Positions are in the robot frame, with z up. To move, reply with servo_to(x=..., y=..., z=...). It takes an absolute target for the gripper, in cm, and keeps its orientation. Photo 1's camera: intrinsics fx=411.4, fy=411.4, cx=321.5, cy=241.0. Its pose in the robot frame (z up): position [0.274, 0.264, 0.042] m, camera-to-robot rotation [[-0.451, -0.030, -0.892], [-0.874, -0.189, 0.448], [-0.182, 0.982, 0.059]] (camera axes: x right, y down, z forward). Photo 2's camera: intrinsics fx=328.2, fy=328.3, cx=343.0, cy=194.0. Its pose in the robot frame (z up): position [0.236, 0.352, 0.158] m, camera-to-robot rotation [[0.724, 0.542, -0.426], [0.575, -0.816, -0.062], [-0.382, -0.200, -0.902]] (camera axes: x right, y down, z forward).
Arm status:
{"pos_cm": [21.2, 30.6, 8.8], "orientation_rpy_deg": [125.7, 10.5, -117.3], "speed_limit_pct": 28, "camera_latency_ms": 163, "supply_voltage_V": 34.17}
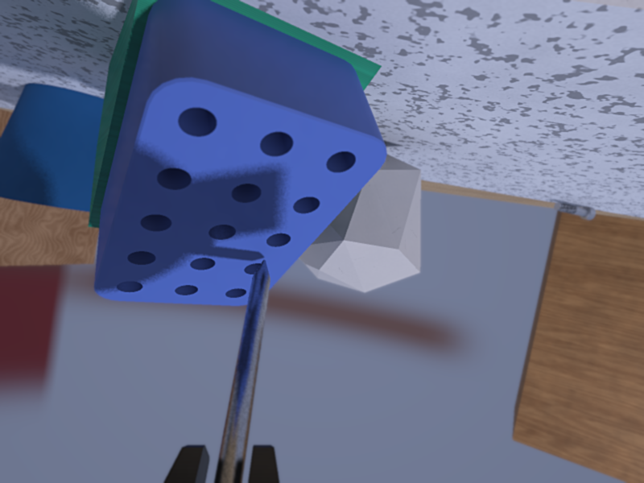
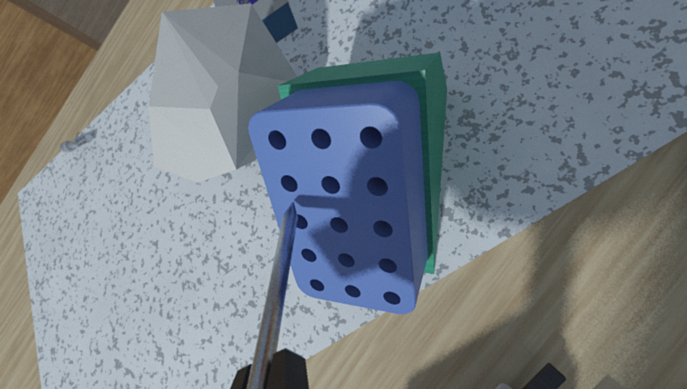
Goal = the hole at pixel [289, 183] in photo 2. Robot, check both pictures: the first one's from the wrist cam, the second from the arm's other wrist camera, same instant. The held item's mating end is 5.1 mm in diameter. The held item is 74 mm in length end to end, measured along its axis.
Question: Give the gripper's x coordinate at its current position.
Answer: 21.2
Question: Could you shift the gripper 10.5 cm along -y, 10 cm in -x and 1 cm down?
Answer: servo_to(x=11.2, y=20.1, z=7.8)
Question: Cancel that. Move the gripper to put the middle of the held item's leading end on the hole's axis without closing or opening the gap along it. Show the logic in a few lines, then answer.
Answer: Now at [21.2, 30.6, 8.8]
Move by [-0.3, 0.4, 0.5]
x: 21.2 - 0.3 = 20.9
y: 30.6 + 0.4 = 31.0
z: 8.8 + 0.5 = 9.3
So: servo_to(x=20.9, y=31.0, z=9.3)
